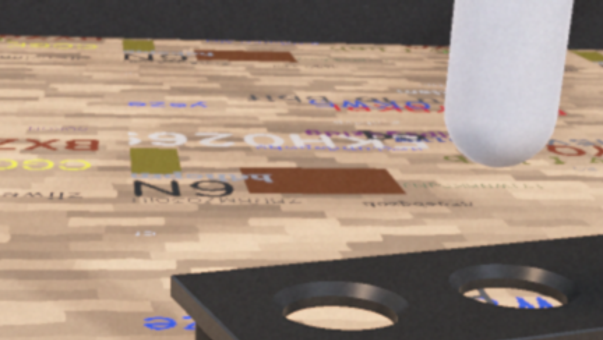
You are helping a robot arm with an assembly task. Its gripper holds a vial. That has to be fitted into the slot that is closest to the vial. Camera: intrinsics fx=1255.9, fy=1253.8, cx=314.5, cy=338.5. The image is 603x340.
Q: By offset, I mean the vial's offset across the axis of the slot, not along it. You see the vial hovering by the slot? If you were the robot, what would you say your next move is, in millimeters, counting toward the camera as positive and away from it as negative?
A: -5.6 mm
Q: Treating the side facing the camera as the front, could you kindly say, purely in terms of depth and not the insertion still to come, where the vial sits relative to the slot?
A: In front of it
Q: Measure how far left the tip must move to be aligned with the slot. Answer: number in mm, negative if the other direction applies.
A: -5.6
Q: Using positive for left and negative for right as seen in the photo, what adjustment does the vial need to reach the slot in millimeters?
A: -5.6 mm
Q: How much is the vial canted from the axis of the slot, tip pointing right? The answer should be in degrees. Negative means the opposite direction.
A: -1
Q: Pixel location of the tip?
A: [494, 164]
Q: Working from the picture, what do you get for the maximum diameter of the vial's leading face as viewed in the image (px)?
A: 22 px
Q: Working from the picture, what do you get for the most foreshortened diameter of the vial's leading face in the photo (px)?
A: 6 px
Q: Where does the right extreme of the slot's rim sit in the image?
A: [569, 290]
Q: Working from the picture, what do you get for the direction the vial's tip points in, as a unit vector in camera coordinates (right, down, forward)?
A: [-0.06, 0.92, 0.40]
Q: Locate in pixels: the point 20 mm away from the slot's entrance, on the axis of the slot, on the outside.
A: [526, 176]
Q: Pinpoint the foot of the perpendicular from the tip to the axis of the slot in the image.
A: [528, 160]
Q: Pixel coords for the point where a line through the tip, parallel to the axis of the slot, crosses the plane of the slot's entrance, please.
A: [481, 291]
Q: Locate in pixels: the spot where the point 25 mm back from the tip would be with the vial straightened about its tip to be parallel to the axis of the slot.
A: [509, 14]
